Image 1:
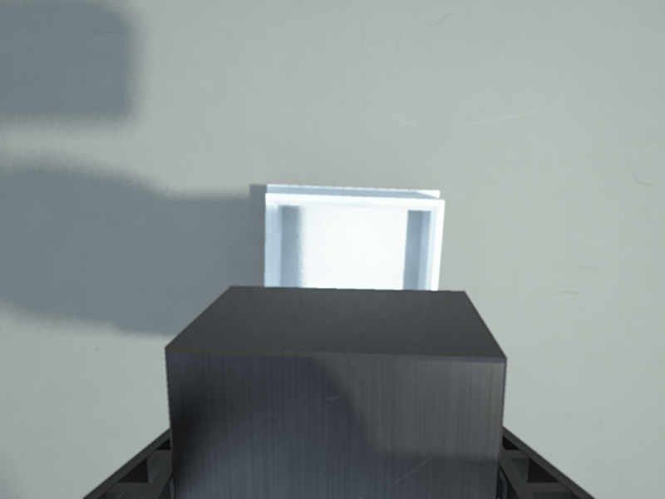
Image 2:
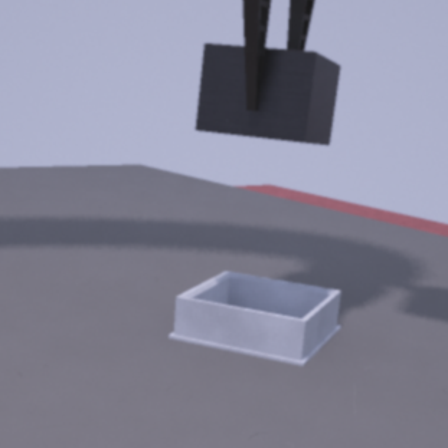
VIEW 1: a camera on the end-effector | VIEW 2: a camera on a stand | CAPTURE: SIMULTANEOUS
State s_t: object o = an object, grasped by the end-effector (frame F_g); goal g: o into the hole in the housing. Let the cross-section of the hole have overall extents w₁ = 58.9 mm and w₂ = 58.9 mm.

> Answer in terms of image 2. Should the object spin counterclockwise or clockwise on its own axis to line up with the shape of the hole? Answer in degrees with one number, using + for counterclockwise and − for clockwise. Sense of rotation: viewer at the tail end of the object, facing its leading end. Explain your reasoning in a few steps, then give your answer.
Across its leading end, its midline runs from (215, 132) to (316, 144)
Matched to the hole, that would run from (216, 132) to (316, 144)
So it's rolled about 2° counterclockwise
Answer: -2
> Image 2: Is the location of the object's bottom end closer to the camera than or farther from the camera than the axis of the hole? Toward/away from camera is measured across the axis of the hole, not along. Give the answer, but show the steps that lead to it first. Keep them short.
Image 2: leading end at (265, 138), hole at (262, 293)
Image 1: leading end at (345, 395), hole at (351, 283)
Let g be the gap along the axis, d the offset away from image 2's camera, and s the offset to the right in image 2
s ≈ -6.0 mm
In image 2 it looks 77.8 mm out along the axis: 0.97 g + 0.26 d = 77.8
In image 1 it looks -5.2 mm across the axis (right is positive): -0.99 d - 0.14 s = -5.2
Solving: g = 78.6 mm, d = 6.1 mm
Answer: Farther
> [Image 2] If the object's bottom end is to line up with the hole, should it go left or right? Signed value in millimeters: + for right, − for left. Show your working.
Leading end at (265, 138), hole at (262, 293)
Gap along the axis ≈ 78.9 mm
Pushed straight in, it lands at (251, 289)
Its miss has a component of 11.4 px left
Scale that way ≈ 1.91 px/mm
Offset = 11.4 / 1.91 = 6.0 mm
Answer: 6.0
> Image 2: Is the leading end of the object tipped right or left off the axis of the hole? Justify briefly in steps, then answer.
Leading end at (265, 138)
30 mm back along its center line: (272, 76)
If it were straight, that would be at (270, 76)
The difference has a component of 1.8 px right
At about 2.04 px/mm, that's 1.8 / 2.04 = 0.9 mm
Its tail end leans asin(0.9 / 30) = 2° that way, so its leading end points left
Answer: Left
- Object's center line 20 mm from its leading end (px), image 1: (339, 440)
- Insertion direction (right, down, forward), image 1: [0.00, -0.19, 0.98]
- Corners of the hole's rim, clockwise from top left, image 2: (187, 296), (230, 273), (331, 291), (299, 317)
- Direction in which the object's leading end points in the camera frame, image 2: [-0.11, 0.97, 0.22]
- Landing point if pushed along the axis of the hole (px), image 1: (340, 301)
